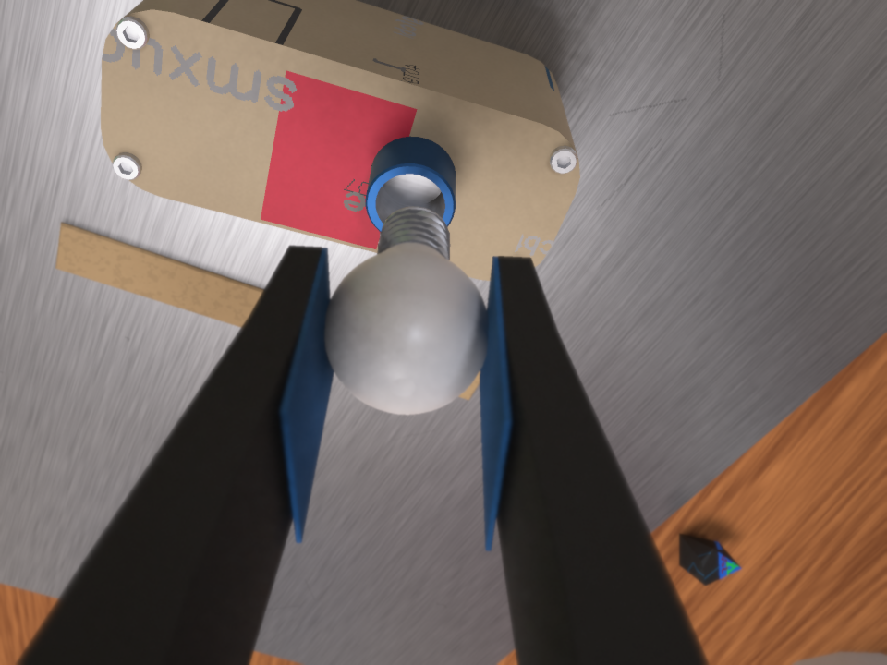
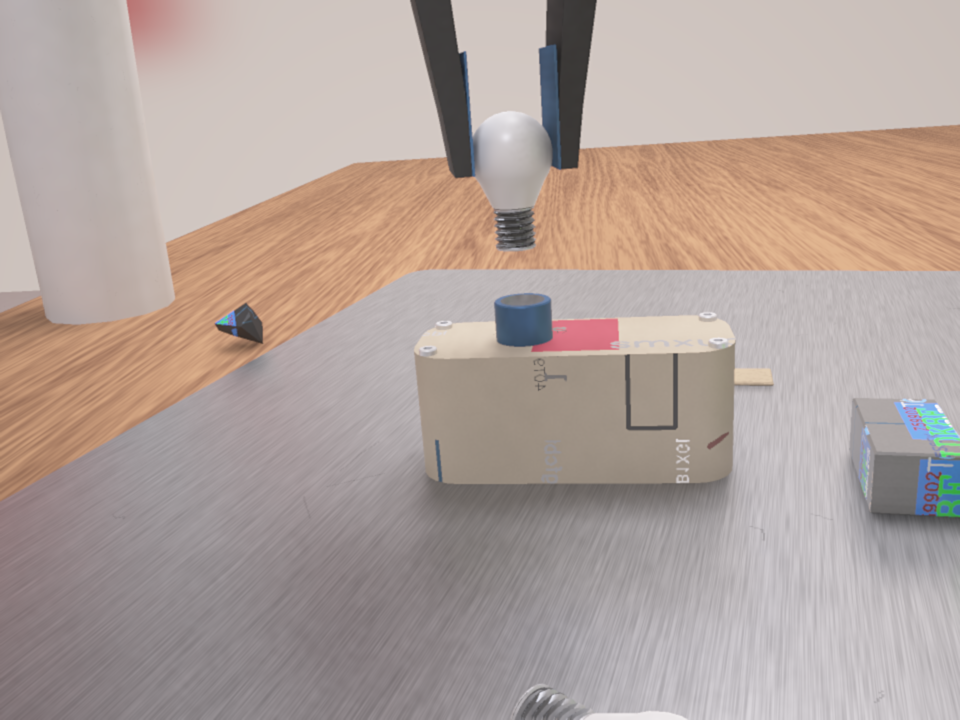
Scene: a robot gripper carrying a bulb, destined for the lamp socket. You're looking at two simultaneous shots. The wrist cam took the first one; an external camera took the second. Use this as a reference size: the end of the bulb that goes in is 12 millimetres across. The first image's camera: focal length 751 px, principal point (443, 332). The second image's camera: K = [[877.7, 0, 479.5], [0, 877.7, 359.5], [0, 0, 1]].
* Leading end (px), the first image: (415, 235)
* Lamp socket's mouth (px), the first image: (410, 205)
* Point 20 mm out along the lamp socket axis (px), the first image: (404, 264)
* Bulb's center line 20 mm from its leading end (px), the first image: (409, 305)
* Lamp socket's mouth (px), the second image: (522, 299)
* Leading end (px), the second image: (516, 247)
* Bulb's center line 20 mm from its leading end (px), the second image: (511, 177)
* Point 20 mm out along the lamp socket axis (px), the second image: (518, 233)
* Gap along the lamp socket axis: 16.5 mm
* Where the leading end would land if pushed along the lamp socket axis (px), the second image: (519, 303)
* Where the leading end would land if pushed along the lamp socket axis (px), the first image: (418, 189)
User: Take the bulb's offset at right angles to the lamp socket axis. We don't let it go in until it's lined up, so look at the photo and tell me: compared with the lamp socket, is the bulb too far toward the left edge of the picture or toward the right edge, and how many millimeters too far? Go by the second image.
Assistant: Toward the left edge, 1.0 mm
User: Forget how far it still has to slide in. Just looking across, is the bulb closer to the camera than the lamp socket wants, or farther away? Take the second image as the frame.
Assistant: closer
